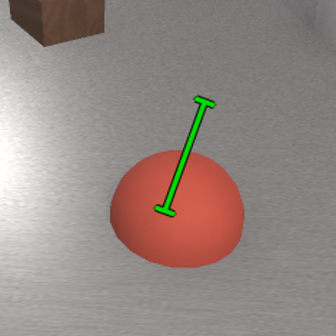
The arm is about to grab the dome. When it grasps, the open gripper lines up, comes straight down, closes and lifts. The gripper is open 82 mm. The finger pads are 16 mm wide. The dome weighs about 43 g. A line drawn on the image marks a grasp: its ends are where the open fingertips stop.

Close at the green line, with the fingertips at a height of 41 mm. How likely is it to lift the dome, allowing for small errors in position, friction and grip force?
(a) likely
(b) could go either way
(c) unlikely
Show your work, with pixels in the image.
Open fingertips: (164, 210) and (204, 101)
Way in: clear.
Between the pads: nothing. They close 9 mm short of it.
Answer: c
